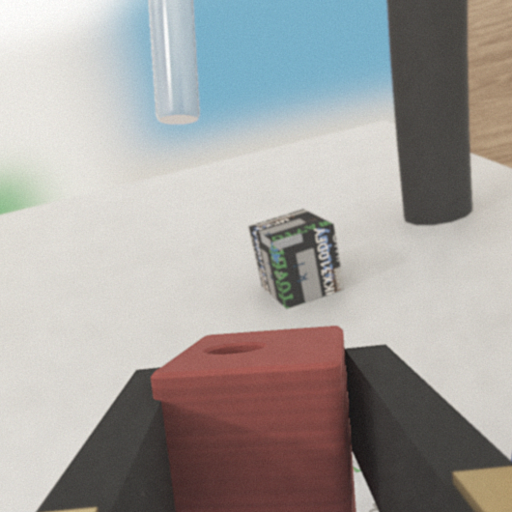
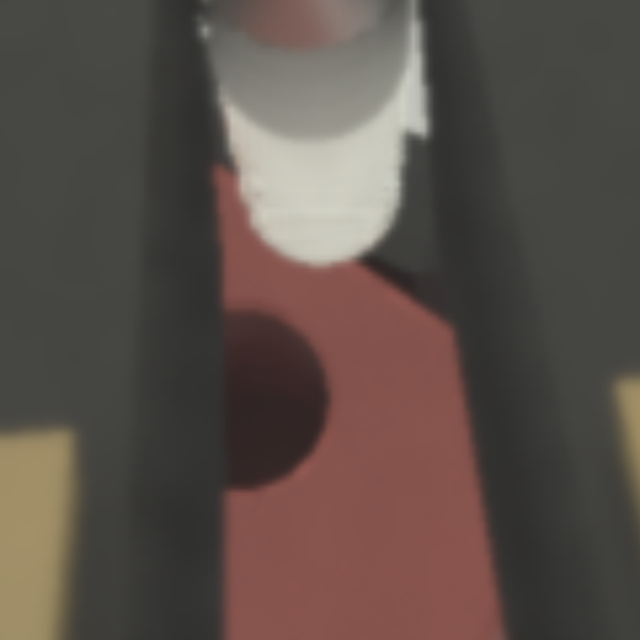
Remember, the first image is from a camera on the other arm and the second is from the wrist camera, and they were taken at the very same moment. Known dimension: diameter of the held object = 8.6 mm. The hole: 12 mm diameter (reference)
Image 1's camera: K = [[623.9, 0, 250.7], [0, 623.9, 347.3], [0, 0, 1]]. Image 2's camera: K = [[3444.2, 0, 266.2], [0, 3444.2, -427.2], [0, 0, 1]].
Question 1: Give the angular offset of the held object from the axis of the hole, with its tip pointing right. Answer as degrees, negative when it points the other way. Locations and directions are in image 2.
-1
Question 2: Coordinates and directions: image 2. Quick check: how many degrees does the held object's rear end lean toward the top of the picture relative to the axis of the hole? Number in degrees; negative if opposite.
-3
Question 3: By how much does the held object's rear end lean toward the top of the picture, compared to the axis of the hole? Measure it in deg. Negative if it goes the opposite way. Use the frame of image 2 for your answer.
-3
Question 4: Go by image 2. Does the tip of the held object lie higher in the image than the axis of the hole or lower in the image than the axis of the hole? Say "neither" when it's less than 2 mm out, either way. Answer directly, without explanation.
Higher
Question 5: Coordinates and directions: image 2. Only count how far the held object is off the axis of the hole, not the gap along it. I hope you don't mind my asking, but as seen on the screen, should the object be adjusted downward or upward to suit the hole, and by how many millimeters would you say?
Downward, 4.2 mm
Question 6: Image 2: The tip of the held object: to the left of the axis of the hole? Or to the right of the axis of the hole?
Right
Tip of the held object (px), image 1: [178, 119]
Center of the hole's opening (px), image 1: [235, 347]
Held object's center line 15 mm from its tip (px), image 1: [173, 40]
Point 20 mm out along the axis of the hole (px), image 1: [225, 249]
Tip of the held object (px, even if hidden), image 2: [321, 186]
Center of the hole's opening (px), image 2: [239, 397]
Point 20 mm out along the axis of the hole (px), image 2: [222, 346]
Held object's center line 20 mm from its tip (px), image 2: [316, 124]
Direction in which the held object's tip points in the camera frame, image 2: [0.03, 0.32, 0.95]
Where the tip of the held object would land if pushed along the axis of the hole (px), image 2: [341, 333]
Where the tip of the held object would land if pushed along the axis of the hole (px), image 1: [203, 347]
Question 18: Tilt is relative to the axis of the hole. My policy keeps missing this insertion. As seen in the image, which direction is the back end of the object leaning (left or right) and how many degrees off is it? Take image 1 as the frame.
Right, 3 degrees
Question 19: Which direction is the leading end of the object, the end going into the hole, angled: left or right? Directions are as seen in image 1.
left
